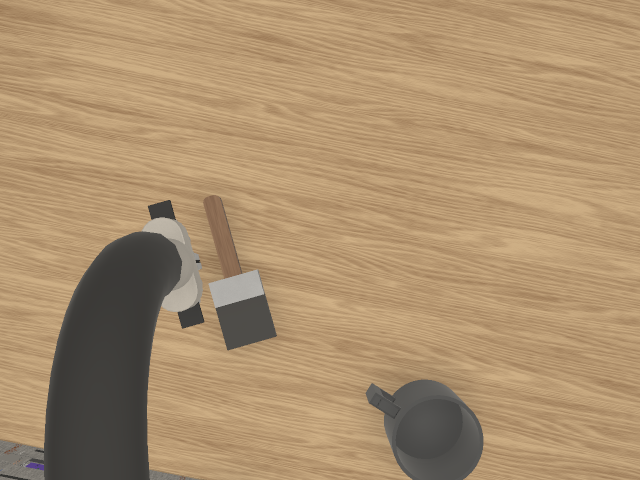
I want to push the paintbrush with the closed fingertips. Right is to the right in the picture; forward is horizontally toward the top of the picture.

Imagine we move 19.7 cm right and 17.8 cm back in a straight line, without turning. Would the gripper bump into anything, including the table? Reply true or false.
true
